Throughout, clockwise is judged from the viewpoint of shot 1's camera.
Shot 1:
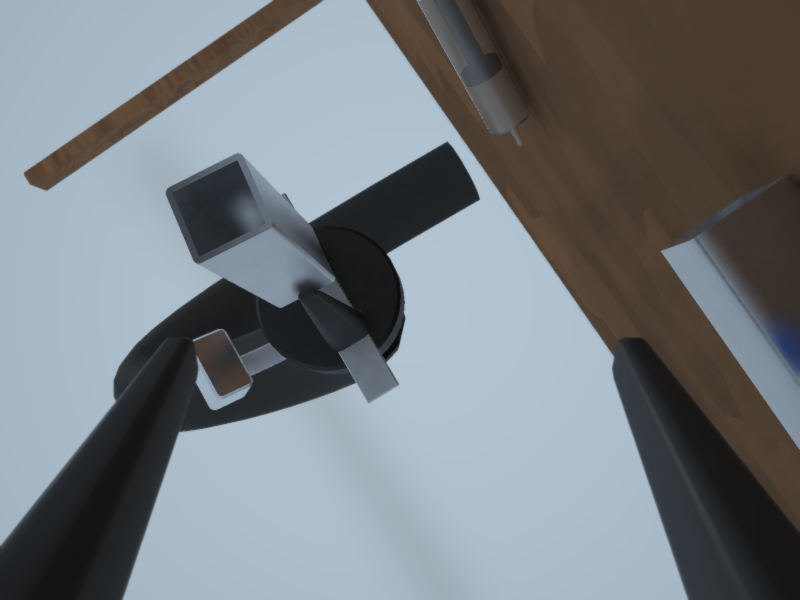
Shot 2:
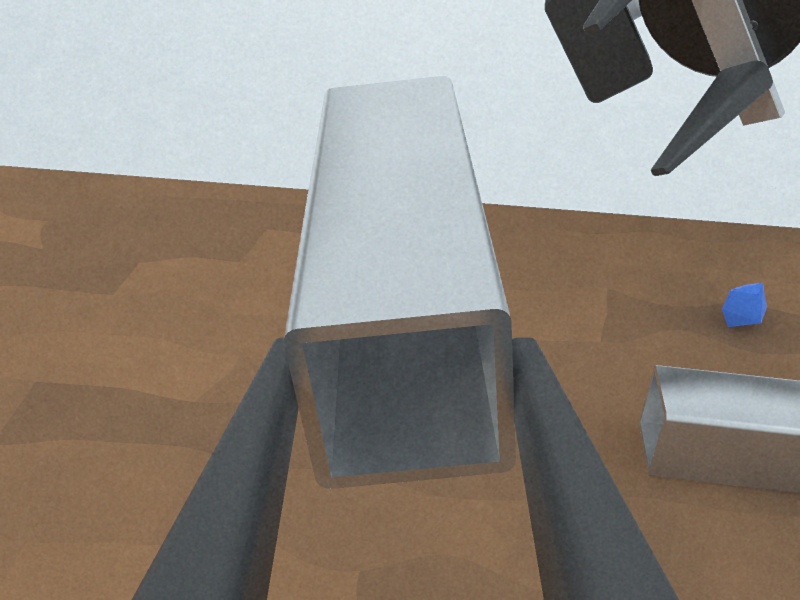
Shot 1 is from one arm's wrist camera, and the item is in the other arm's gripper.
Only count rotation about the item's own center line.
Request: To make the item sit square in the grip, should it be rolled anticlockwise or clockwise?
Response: Anticlockwise
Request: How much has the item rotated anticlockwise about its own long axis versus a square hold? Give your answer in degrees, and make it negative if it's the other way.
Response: -6
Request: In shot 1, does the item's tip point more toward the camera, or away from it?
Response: Toward
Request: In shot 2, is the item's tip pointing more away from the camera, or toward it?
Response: Away
